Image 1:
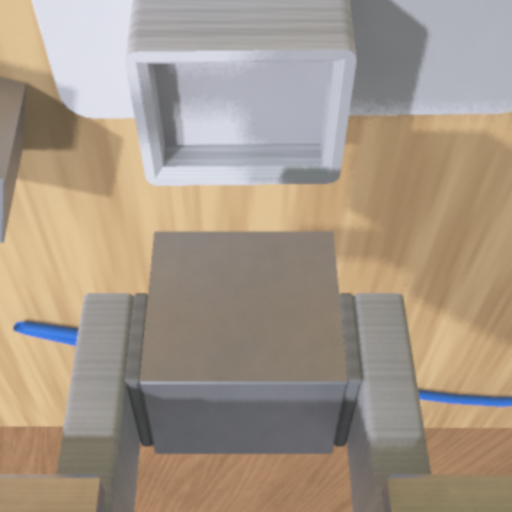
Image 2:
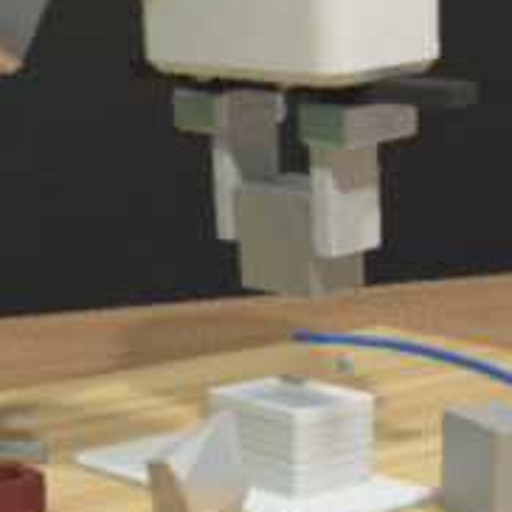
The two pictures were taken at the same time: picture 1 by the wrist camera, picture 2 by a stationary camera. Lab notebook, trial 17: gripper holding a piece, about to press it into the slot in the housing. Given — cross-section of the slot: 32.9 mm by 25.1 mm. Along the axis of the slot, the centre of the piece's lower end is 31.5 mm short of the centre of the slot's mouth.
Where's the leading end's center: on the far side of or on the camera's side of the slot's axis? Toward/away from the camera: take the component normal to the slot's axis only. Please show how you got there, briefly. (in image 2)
Image 2: leading end at (302, 285), slot at (290, 392)
Image 1: leading end at (243, 274), slot at (241, 124)
Let g be the gap along the axis, d the offset away from image 2's camera, and s the offset to the right in image 2
s ≈ 3.5 mm
In image 2 it looks 31.5 mm out along the axis: 0.98 g + 0.22 d = 31.5
In image 1 it looks 0.4 mm across the axis (right is positive): 0.73 d - 0.69 s = 0.4
Solving: g = 31.3 mm, d = 3.9 mm
Answer: Far side
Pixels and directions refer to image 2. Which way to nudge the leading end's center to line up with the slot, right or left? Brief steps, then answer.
Leading end at (302, 285), slot at (290, 392)
Gap along the axis ≈ 31.5 mm
Pushed straight in, it lands at (301, 390)
Its miss has a component of 11.9 px right
Scale that way ≈ 3.36 px/mm
Offset = 11.9 / 3.36 = 3.5 mm
Answer: Left
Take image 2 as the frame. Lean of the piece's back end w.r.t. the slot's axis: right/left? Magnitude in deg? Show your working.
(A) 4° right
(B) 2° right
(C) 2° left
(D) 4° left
Leading end at (302, 285)
20 mm back along its center line: (298, 218)
If it were straight, that would be at (303, 217)
The difference has a component of 4.4 px left
At about 3.44 px/mm, that's 4.4 / 3.44 = 1.3 mm
Its back end leans asin(1.3 / 20) = 4° that way, so its leading end points right
Answer: D
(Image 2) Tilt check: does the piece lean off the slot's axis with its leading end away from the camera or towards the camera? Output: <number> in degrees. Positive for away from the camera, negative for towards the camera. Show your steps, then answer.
If it were straight, the piece would be seen about 80° from end-on
It's seen about 77° from end-on
Its back end leans 80 - 77 = 3° towards the camera, so its leading end points away from the camera
Answer: +3
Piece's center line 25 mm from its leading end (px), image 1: (243, 394)
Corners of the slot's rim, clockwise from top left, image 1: (147, 70), (334, 67), (322, 171), (162, 172)
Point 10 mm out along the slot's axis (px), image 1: (241, 162)
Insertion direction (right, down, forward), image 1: [0.00, -0.87, 0.49]
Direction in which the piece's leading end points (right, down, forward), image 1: [0.00, -0.82, 0.57]
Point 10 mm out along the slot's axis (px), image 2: (290, 359)
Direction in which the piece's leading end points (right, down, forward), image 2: [0.06, 0.93, 0.35]
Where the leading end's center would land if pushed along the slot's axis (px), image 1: (243, 145)
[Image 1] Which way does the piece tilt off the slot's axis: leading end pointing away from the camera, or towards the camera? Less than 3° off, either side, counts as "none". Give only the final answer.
Away
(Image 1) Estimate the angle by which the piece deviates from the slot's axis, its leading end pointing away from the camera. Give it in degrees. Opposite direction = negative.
+5
